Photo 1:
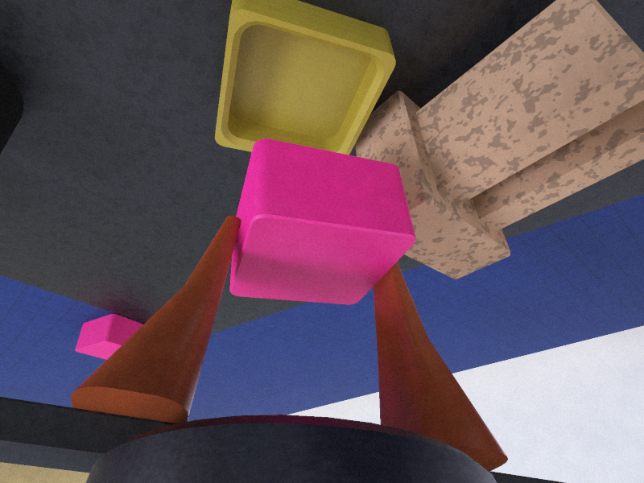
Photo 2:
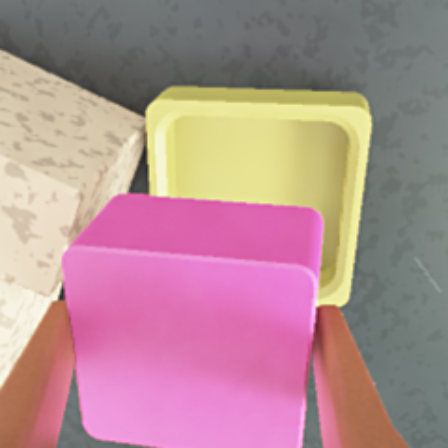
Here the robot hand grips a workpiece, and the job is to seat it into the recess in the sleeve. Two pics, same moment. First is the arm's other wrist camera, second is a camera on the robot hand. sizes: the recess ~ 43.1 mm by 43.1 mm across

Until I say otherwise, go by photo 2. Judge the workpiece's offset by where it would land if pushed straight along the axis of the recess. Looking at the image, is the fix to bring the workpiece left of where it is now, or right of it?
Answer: The fix is to bring it right.
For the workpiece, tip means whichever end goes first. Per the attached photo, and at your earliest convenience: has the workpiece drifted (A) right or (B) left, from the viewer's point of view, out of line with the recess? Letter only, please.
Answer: B
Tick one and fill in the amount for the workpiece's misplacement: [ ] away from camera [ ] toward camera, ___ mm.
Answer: Away from camera, 1 mm
